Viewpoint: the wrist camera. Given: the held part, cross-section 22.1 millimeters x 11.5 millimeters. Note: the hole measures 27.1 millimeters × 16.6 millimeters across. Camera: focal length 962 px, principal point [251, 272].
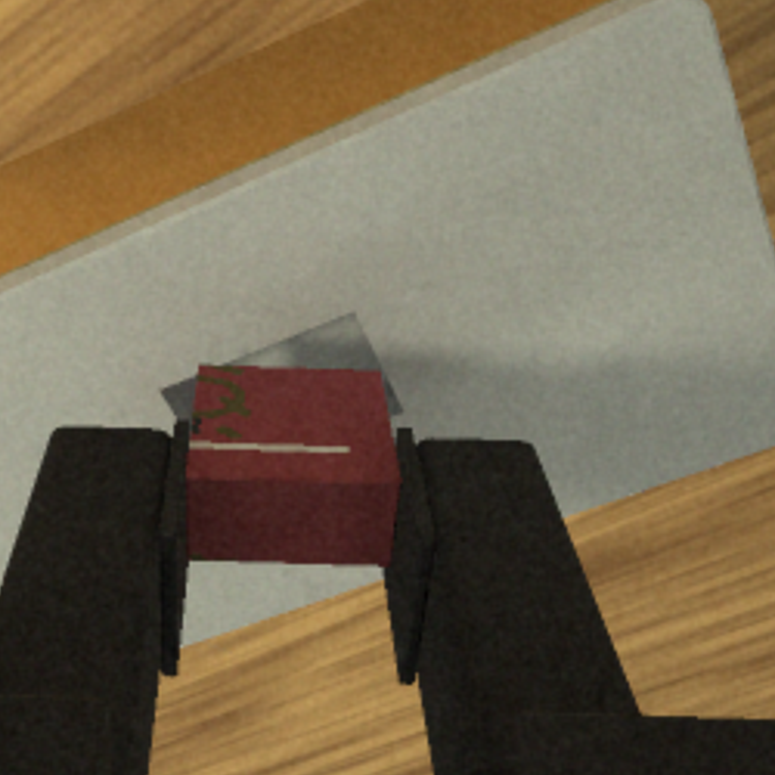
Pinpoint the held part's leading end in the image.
[287, 405]

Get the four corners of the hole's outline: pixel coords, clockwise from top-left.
[158, 390], [354, 311], [404, 412], [217, 482]

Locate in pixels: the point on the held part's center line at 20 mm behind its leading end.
[290, 515]

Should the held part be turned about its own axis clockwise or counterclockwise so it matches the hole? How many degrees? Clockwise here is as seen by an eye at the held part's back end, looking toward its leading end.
Counterclockwise, 28°

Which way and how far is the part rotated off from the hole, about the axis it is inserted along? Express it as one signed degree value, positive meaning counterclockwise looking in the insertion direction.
-28°

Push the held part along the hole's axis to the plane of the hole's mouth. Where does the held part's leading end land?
[286, 388]

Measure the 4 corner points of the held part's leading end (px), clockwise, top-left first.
[198, 363], [380, 369], [371, 445], [198, 440]

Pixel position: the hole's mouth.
[282, 401]

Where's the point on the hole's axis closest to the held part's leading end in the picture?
[282, 418]

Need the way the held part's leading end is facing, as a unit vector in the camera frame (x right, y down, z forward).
[0.01, -0.46, 0.89]

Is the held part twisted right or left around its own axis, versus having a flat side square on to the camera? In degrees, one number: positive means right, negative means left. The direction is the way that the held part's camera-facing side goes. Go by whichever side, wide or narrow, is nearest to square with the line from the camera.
+4

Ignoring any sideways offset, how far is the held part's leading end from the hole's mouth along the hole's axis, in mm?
3.8 mm

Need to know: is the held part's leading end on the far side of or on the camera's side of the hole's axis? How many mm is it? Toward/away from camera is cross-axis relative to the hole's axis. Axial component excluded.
Camera's side, 2.0 mm

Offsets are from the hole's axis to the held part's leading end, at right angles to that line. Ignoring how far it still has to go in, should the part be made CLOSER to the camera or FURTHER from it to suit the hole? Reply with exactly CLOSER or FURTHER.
FURTHER
